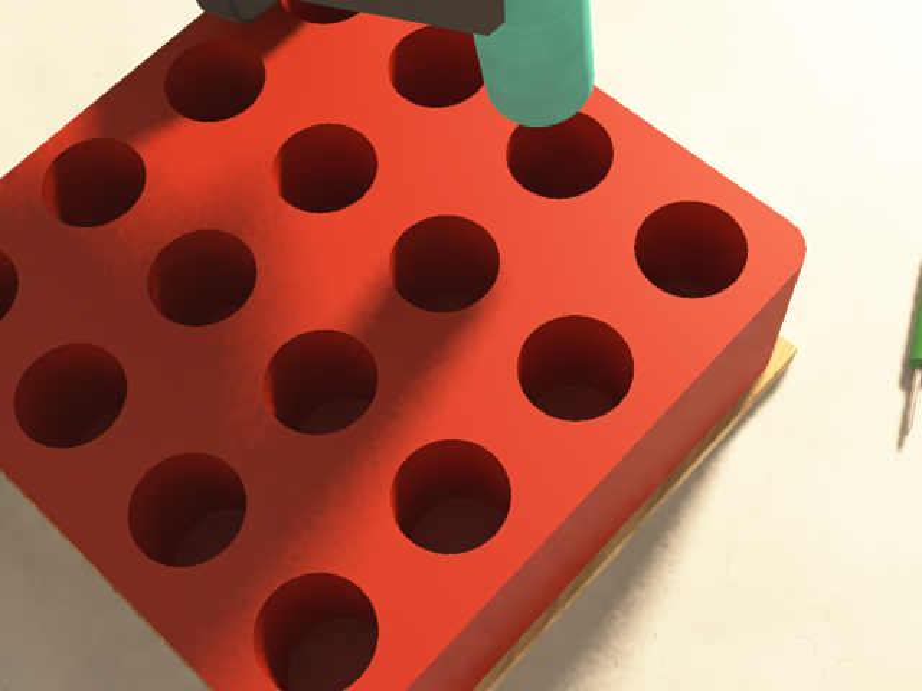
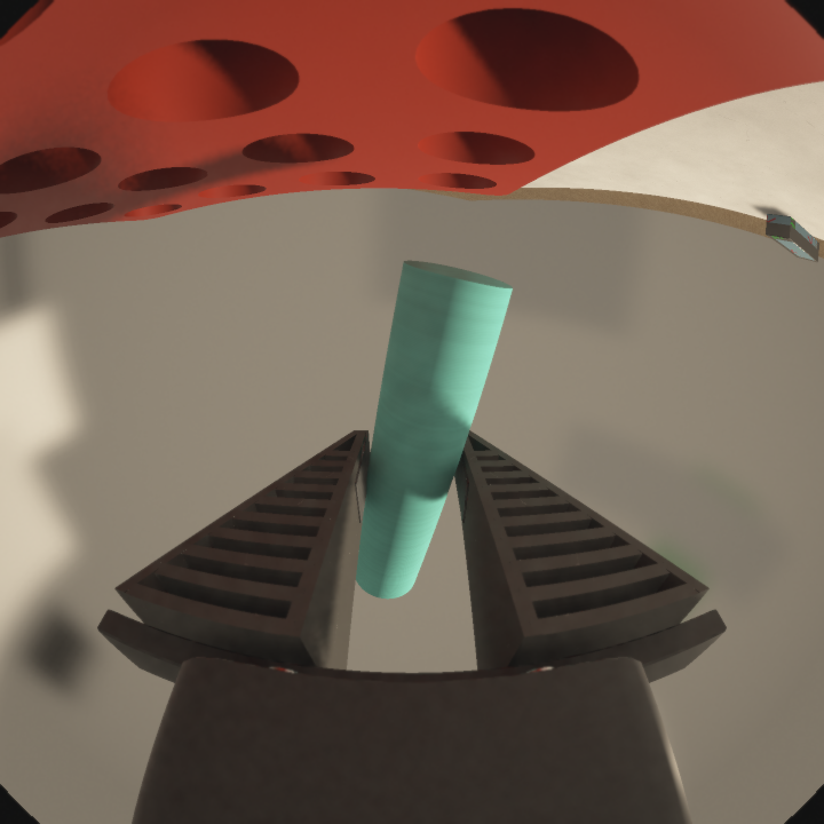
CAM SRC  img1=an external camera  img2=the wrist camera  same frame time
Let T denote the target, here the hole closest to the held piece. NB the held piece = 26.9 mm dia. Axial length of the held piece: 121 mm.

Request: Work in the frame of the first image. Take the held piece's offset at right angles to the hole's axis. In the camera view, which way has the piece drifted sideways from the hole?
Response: To the left
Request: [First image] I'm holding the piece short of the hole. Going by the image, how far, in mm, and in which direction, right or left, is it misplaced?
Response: 4.8 mm, left
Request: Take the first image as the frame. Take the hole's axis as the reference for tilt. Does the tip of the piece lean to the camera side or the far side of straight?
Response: It leans to the far side, by 8°.
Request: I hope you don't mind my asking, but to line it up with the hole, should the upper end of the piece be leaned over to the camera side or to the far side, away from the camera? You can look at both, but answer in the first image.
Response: Far side
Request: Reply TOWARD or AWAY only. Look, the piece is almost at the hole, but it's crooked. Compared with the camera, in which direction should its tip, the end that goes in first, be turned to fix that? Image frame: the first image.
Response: TOWARD
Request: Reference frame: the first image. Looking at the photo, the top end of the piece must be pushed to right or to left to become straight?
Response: right
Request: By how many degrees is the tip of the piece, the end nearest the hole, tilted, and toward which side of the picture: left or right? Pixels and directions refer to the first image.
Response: 4° to the right
